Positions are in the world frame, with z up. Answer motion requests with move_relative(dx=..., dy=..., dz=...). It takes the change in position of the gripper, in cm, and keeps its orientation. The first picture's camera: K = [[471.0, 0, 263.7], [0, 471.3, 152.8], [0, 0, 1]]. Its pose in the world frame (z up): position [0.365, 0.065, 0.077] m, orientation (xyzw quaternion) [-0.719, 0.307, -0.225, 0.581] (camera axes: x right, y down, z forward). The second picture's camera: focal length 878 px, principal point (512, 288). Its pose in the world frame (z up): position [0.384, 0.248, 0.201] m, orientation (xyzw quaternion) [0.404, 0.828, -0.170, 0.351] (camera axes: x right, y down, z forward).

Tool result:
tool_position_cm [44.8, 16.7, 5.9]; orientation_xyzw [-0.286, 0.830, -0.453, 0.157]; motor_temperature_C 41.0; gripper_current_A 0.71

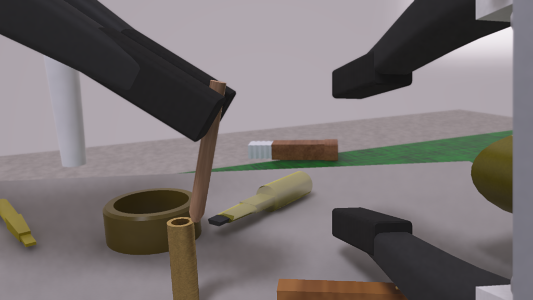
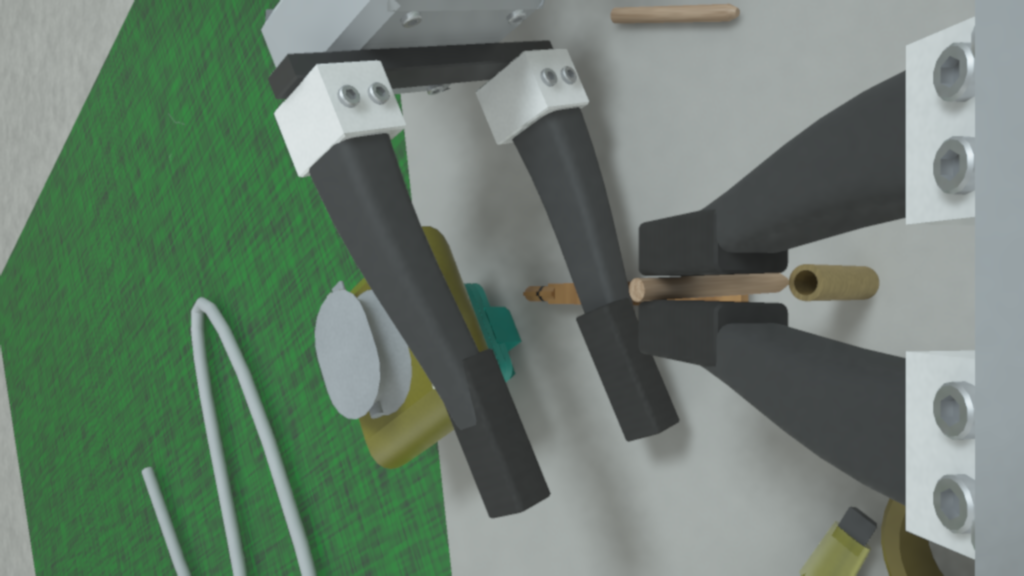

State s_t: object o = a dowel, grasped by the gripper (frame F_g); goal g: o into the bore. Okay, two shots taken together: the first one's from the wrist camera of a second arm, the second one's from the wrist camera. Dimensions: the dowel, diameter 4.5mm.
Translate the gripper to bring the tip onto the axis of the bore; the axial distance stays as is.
move_relative(dx=-0.3, dy=0.4, dz=0.0)

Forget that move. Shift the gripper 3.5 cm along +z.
move_relative(dx=0.0, dy=0.0, dz=3.5)
